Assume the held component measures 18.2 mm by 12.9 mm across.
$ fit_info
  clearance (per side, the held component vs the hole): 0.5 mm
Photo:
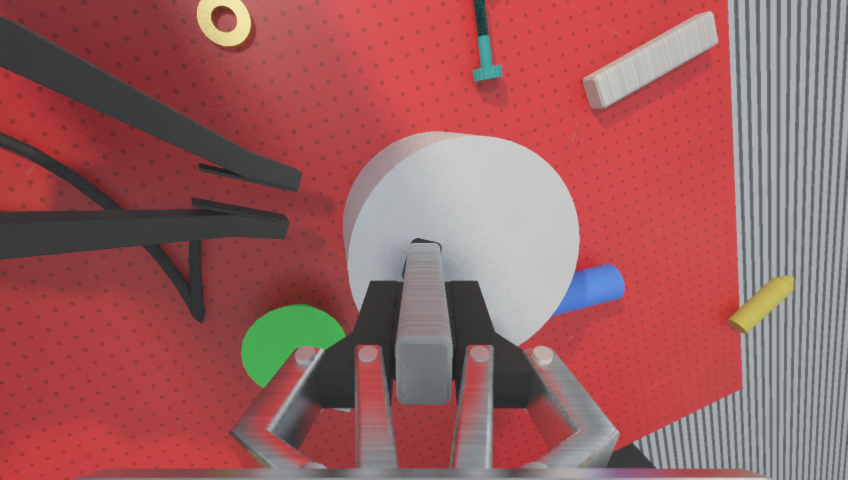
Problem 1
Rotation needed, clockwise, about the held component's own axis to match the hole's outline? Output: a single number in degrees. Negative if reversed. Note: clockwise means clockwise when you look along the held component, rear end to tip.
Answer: 17

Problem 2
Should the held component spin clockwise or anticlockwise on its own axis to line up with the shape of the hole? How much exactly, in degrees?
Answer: clockwise, 17 degrees

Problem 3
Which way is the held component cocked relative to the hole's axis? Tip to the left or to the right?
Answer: right

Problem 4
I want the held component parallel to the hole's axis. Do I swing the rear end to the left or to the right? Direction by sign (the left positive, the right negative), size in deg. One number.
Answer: -13
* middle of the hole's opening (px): x=421, y=261
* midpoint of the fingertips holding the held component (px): x=423, y=296
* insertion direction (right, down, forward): [-0.23, -0.29, 0.93]
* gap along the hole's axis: 1 mm
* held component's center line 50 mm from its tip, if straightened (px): x=462, y=321
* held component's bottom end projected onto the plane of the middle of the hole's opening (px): x=423, y=262
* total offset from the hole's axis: 1 mm
